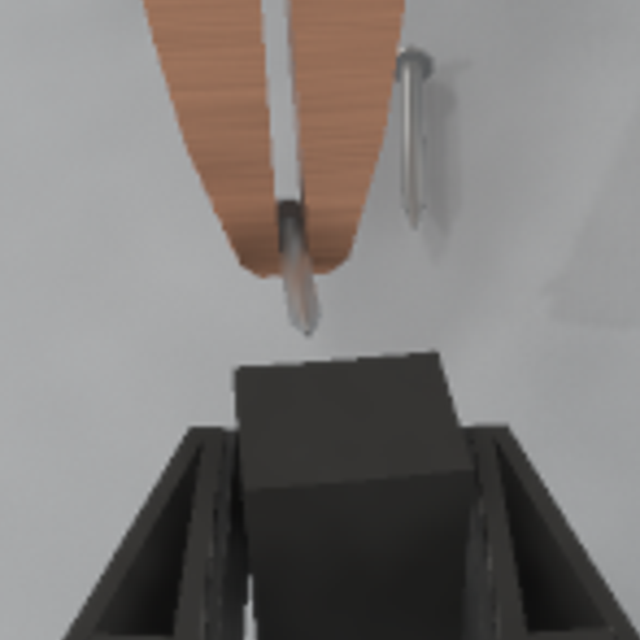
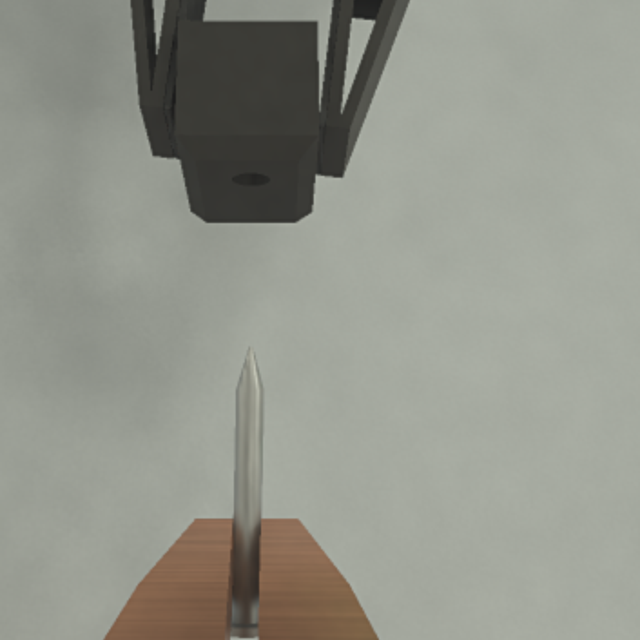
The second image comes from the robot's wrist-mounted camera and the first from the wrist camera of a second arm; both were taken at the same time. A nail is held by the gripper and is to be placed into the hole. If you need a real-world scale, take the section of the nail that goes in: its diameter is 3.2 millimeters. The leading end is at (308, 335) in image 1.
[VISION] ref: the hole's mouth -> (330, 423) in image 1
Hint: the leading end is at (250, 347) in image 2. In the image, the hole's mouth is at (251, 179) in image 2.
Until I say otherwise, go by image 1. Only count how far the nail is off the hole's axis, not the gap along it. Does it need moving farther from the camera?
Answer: No.
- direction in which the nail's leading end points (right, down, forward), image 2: [0.02, -1.00, 0.09]
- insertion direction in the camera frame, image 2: [0.00, -0.95, 0.32]
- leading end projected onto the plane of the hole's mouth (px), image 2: (252, 193)
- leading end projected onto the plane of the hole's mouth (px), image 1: (330, 466)
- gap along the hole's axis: 18.5 mm
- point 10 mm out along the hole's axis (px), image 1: (317, 350)
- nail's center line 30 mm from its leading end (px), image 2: (245, 618)

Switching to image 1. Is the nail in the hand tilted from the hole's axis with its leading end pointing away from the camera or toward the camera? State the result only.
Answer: toward

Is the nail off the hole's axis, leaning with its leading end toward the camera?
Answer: yes
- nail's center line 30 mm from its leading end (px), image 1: (288, 230)

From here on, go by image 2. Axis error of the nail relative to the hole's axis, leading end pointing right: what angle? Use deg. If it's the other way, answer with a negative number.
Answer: 0
